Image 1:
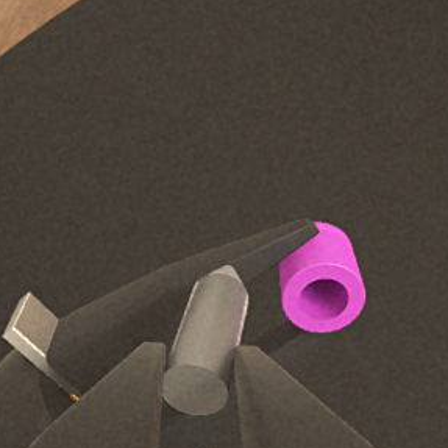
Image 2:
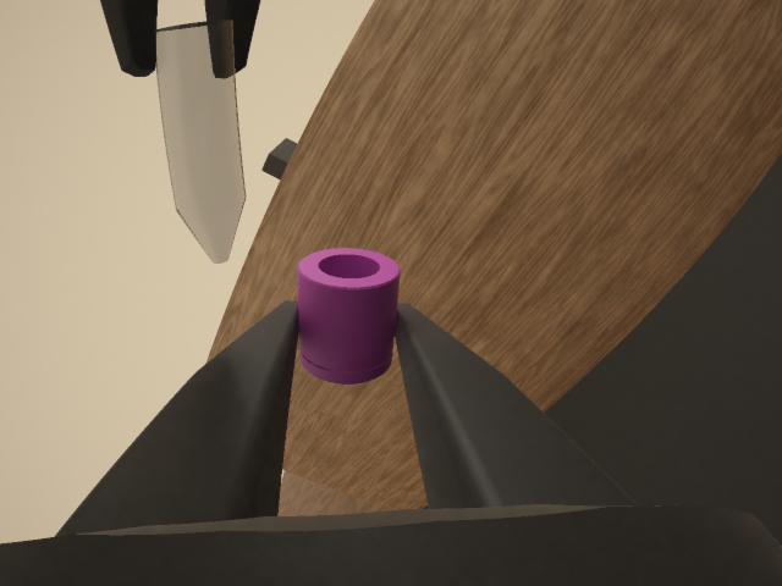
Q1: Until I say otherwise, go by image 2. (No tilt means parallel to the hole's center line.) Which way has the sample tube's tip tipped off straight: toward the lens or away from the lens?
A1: Away from the lens, by 5°.

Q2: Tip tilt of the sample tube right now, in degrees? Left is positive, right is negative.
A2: -4°

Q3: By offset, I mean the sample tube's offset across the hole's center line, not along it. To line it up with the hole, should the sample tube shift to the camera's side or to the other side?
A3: the other side

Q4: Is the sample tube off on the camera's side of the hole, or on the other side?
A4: the camera's side

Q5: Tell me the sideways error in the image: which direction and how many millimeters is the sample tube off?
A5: Left, 29.3 mm

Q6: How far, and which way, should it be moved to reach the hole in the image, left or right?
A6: 29.3 mm right
